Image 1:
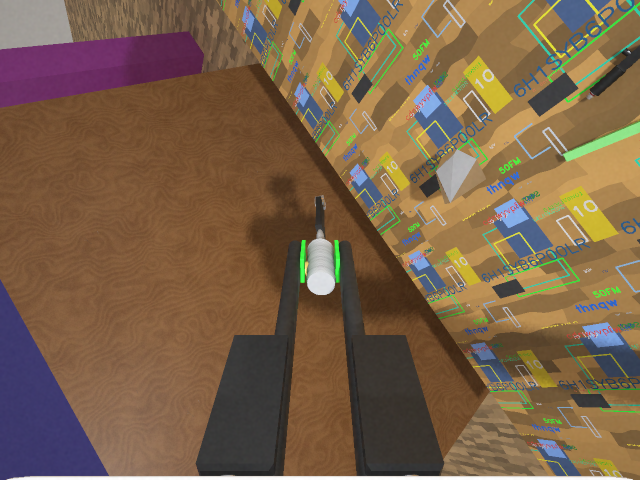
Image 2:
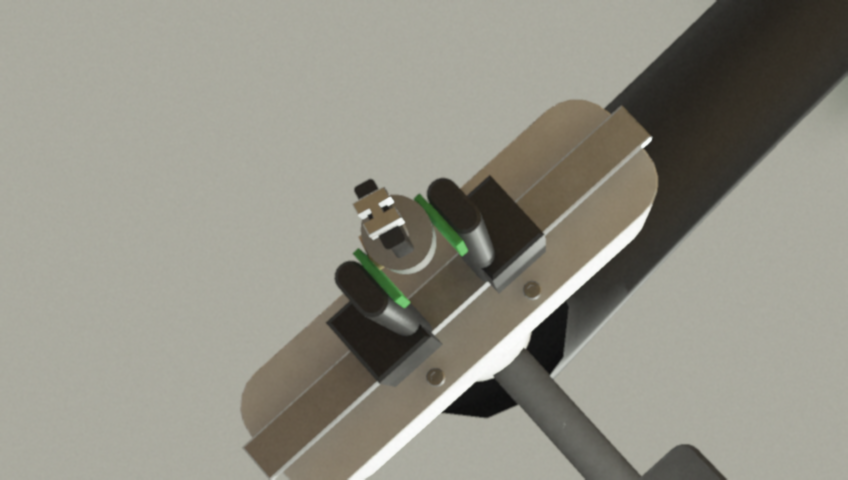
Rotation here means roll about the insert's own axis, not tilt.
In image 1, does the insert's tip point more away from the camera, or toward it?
Away

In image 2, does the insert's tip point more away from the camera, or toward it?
Toward

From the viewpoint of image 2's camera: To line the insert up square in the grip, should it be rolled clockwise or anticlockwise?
Anticlockwise

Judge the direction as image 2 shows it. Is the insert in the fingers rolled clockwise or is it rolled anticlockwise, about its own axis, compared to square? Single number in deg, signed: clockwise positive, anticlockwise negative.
14

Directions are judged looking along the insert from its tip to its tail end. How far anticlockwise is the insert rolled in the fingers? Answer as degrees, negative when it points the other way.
-14
